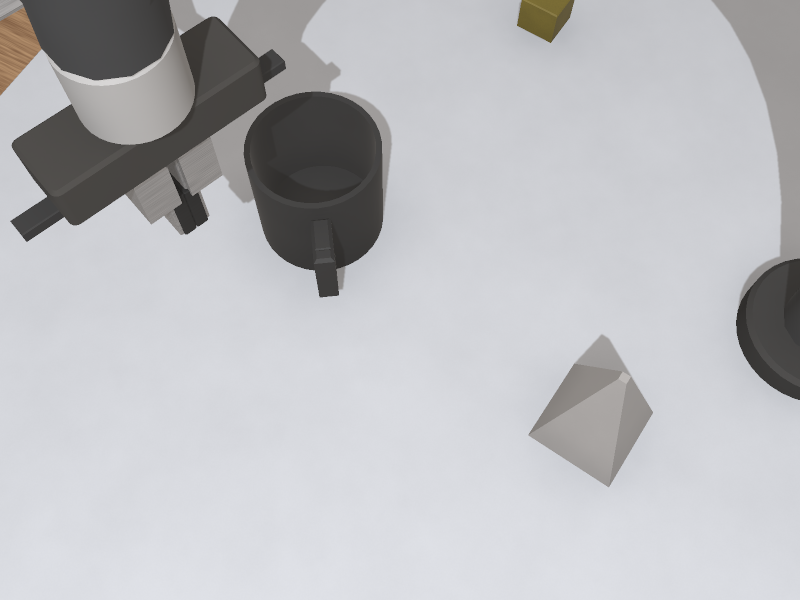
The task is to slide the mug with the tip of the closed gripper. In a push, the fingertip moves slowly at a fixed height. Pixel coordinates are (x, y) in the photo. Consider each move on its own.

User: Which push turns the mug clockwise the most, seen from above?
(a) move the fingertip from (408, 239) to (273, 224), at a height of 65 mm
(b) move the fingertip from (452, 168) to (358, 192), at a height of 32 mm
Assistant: (a)
